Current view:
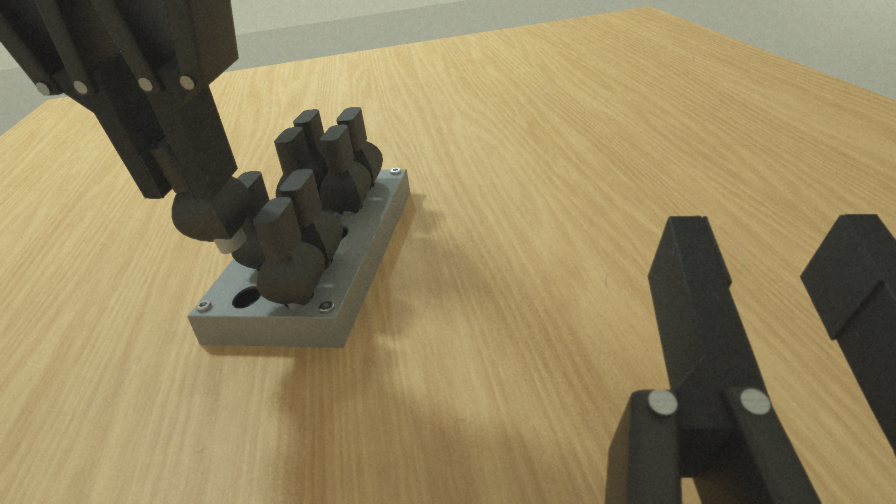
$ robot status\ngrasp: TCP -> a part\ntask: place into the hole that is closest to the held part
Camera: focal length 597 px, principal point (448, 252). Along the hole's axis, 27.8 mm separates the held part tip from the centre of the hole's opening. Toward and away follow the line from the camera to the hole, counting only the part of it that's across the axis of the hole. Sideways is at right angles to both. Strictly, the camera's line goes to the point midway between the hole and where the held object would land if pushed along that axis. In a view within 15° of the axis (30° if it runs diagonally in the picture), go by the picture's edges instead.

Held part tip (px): (233, 245)
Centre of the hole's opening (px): (247, 297)
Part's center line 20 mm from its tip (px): (210, 204)
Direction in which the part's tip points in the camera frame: [0.28, 0.81, 0.52]
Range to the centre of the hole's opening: 27.9 cm
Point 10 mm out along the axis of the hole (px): (240, 278)
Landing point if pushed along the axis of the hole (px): (252, 298)
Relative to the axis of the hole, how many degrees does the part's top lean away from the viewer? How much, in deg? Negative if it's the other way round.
5
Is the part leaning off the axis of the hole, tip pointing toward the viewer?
Yes
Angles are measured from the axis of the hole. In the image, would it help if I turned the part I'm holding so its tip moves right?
No
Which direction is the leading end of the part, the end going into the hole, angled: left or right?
right
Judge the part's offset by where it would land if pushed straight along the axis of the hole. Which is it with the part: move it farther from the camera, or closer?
Move it farther from the camera, 2.5 mm.
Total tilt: 10°
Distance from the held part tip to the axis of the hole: 3.2 mm
